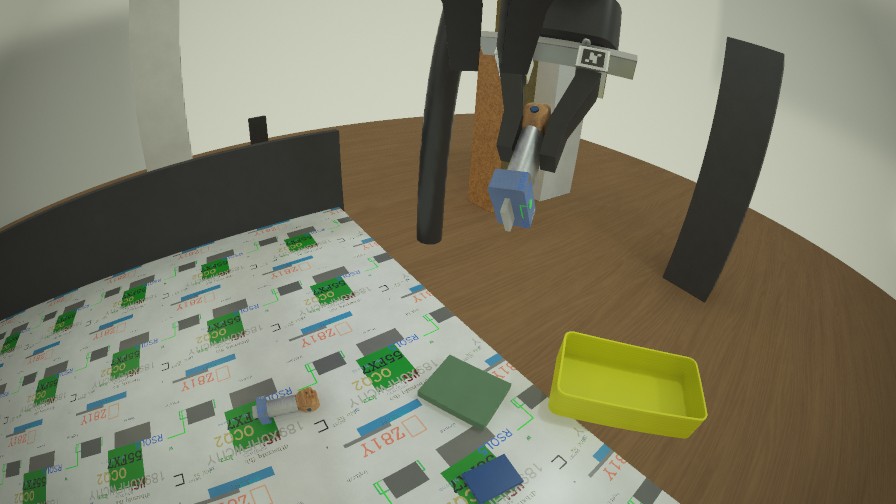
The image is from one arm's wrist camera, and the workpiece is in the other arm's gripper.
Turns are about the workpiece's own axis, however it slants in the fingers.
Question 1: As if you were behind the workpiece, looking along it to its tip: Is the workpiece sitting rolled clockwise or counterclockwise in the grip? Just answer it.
Clockwise
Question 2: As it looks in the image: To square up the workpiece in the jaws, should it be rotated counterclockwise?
No
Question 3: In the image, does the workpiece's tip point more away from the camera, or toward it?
Toward
